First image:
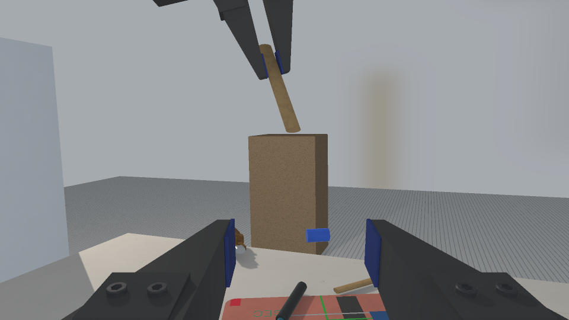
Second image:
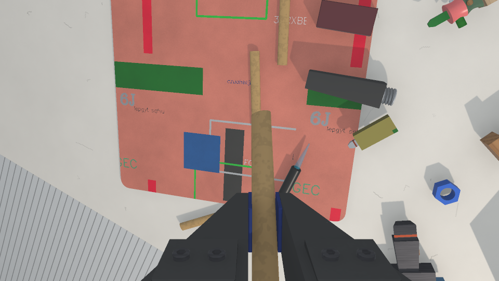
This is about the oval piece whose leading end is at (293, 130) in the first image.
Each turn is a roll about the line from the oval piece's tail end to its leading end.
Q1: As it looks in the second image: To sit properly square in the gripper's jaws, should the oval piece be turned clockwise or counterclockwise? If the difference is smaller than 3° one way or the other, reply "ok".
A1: Clockwise
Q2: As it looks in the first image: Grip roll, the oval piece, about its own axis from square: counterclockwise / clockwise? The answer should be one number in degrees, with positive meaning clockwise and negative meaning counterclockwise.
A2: 21
